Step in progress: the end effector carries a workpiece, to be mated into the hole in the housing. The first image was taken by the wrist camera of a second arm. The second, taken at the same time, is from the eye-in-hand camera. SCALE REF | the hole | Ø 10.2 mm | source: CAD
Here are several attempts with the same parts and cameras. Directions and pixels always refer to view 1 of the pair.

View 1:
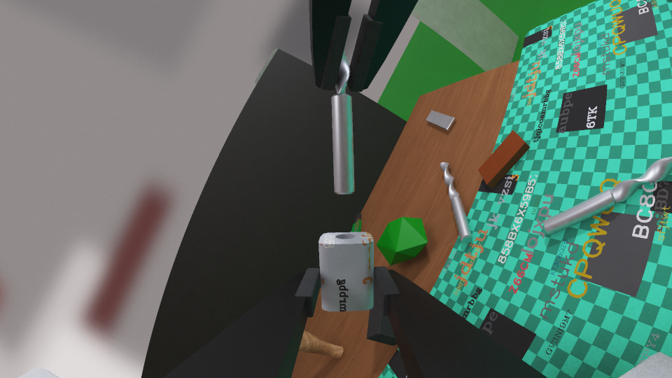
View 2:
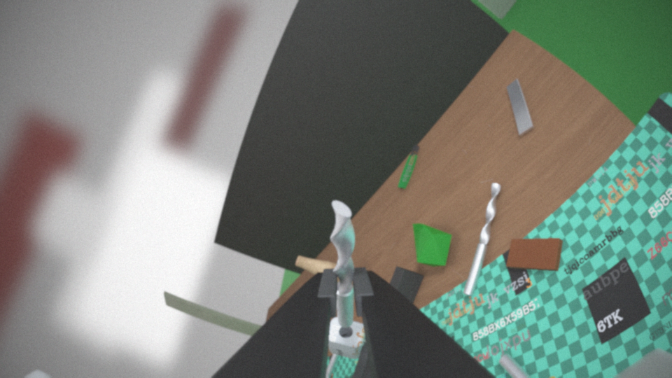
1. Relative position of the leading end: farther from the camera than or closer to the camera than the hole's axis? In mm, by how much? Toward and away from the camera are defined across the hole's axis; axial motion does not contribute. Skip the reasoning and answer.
0 mm
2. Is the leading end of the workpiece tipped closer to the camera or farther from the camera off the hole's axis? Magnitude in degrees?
0°
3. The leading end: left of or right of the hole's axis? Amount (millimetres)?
0 mm

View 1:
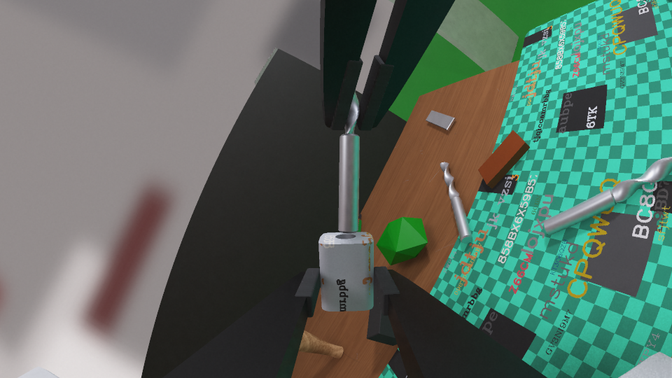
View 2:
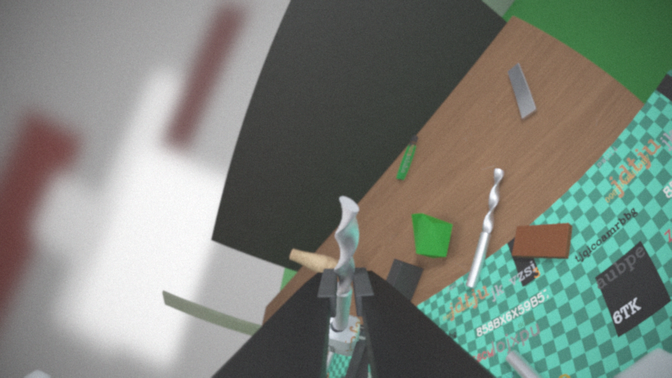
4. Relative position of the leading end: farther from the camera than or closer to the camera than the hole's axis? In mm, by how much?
farther, 1 mm
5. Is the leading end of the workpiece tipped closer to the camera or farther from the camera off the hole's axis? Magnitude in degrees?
closer, 3°
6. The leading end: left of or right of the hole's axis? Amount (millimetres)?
right, 1 mm

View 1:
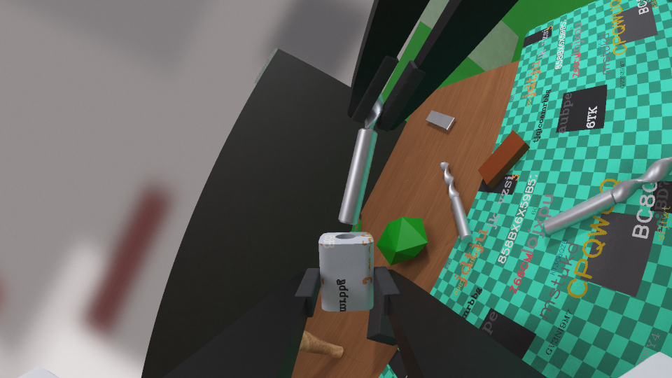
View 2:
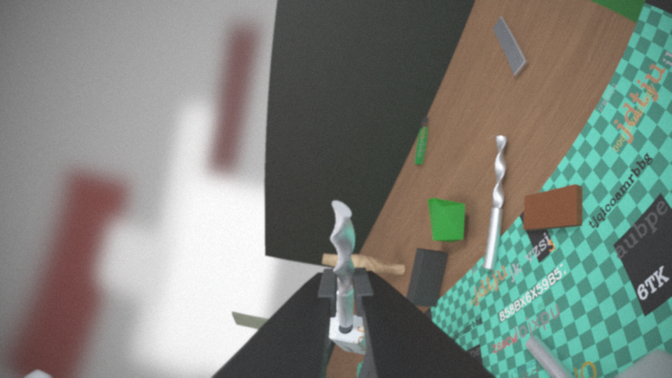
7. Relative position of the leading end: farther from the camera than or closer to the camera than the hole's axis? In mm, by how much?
farther, 2 mm
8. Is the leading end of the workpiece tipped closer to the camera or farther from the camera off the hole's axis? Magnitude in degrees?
closer, 6°
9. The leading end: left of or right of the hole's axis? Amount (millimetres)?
right, 1 mm

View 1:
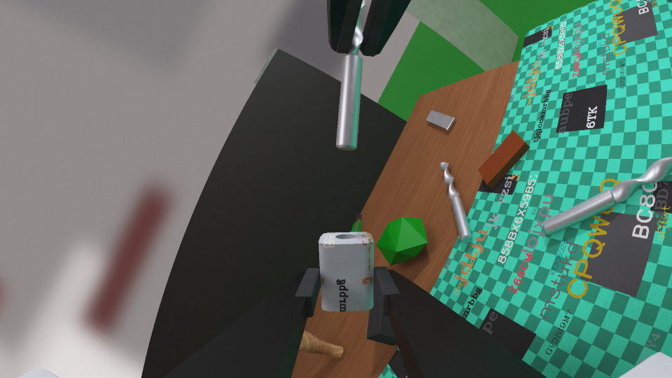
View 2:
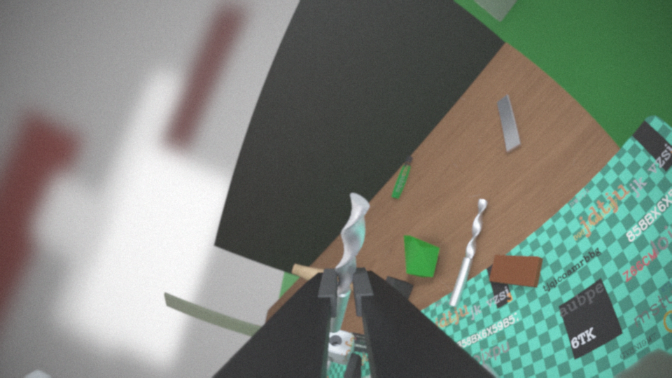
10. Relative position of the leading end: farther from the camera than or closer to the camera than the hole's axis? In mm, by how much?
closer, 4 mm
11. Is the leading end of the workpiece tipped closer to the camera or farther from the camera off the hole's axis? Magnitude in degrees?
closer, 7°
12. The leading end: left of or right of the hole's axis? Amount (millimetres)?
right, 1 mm
